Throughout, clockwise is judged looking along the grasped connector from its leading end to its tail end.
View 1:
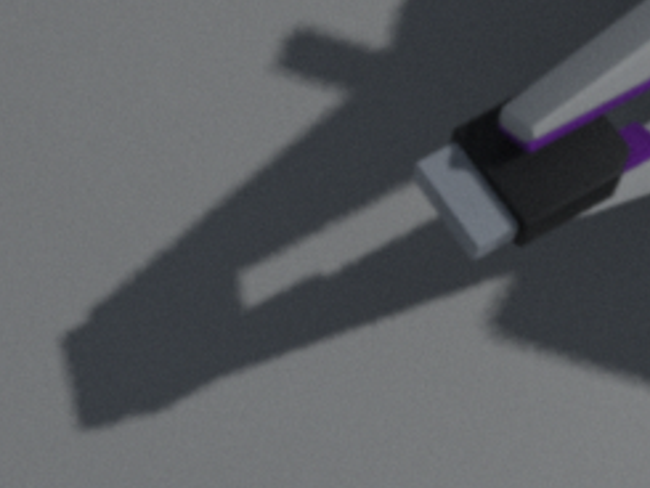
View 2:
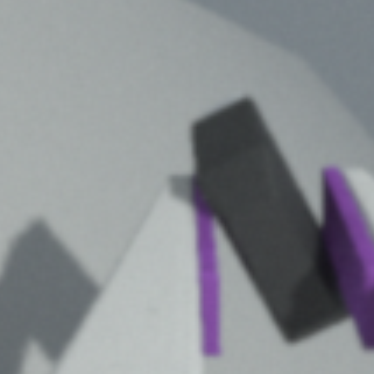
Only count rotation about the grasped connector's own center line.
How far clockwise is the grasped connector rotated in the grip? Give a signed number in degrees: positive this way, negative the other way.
26

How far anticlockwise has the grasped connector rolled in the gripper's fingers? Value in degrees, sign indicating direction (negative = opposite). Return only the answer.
-26
